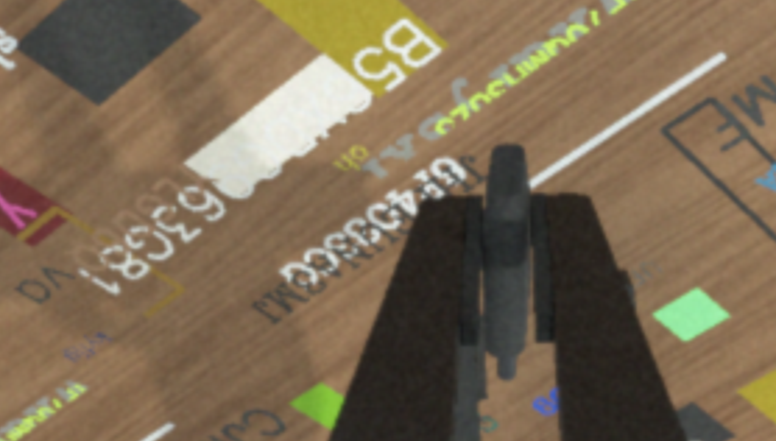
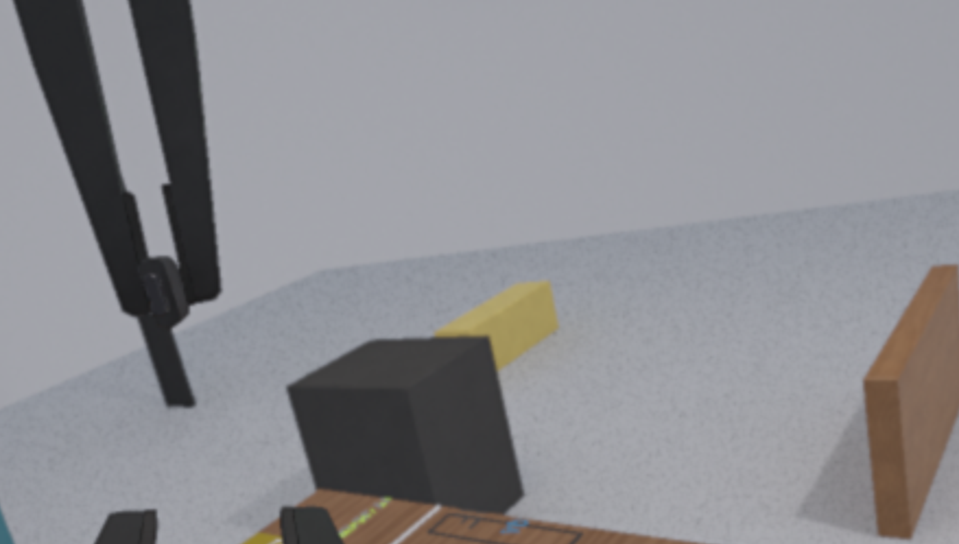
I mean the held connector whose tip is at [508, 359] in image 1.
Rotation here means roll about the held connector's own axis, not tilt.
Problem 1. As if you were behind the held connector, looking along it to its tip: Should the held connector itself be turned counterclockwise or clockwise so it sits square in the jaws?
Counterclockwise
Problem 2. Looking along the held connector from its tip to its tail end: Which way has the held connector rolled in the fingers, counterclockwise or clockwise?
Counterclockwise
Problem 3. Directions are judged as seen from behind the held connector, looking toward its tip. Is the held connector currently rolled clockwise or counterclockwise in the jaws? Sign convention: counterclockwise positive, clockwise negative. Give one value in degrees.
-4
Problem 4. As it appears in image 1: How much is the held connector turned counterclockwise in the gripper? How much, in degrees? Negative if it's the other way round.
-4
